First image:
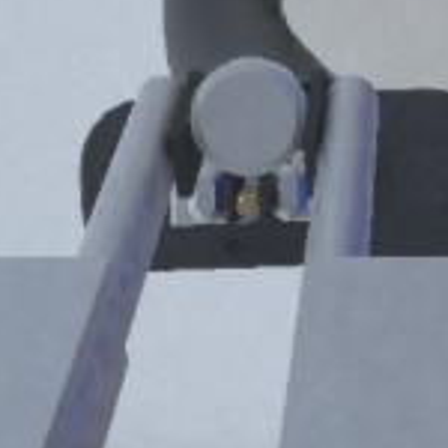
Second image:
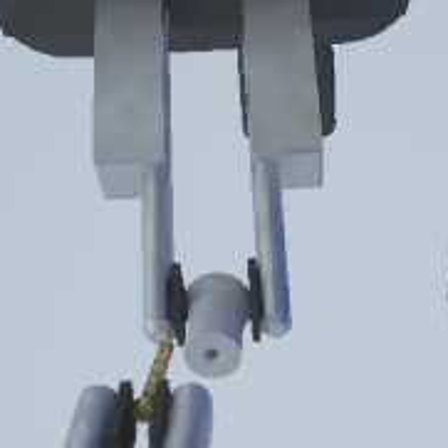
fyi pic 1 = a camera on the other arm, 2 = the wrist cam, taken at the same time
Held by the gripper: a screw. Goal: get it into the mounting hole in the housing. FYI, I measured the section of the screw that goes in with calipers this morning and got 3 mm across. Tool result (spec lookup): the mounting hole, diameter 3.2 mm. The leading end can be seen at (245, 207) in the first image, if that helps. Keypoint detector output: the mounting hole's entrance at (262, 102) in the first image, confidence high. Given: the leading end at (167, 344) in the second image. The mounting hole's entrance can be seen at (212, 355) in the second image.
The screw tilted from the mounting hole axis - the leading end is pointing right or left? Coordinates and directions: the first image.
right

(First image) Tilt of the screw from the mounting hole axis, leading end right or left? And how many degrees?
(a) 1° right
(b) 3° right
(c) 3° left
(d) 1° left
b

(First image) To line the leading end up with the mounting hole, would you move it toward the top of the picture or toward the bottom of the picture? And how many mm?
up, 21.3 mm

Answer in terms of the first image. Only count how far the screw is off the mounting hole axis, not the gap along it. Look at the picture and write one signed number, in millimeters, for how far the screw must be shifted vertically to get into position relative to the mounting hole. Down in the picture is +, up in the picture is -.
-21.3 mm

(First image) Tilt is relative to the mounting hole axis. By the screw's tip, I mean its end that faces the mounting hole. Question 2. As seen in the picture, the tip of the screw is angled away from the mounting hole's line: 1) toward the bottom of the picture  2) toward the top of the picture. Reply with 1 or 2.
2

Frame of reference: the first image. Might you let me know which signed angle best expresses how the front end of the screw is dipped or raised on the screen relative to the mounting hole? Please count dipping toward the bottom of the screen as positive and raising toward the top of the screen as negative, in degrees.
-6°
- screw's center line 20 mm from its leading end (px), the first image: (248, 200)
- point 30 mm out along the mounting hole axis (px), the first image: (275, 85)
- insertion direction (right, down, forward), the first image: [0.06, 0.11, -0.99]
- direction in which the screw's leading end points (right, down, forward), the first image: [0.12, 0.00, -0.99]
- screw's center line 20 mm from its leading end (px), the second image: (148, 401)
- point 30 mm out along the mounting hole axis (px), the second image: (203, 444)
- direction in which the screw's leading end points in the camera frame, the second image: [0.05, -0.54, 0.84]
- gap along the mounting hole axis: 24.3 mm
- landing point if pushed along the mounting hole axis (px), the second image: (178, 277)
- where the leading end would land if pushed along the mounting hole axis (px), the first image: (230, 236)
